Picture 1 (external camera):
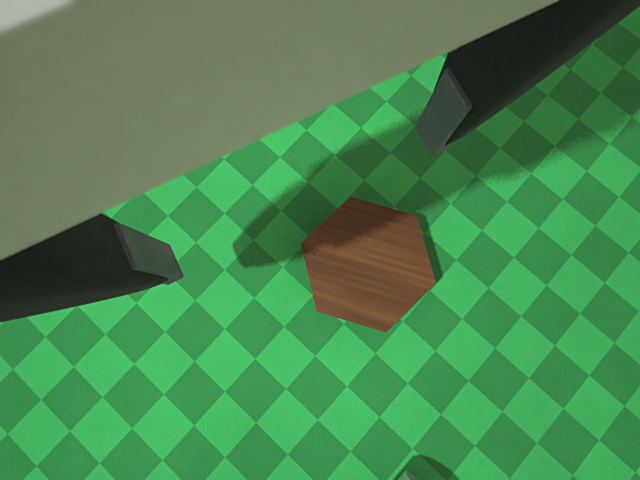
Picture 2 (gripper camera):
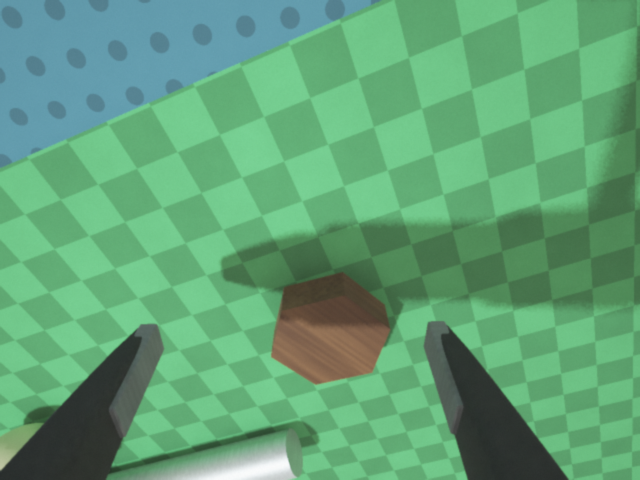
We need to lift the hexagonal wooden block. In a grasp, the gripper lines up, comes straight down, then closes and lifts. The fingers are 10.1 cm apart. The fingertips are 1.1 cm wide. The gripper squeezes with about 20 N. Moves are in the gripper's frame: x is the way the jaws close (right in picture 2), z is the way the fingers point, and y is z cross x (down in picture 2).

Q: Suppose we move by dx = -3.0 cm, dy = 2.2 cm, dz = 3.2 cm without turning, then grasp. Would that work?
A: No

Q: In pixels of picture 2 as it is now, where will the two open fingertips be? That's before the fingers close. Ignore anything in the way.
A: [129, 324] and [340, 322]

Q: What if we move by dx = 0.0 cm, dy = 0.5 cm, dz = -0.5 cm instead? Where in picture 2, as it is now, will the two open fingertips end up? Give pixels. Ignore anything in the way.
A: [159, 356] and [426, 353]

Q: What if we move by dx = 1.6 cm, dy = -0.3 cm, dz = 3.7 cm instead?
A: [222, 274] and [442, 272]
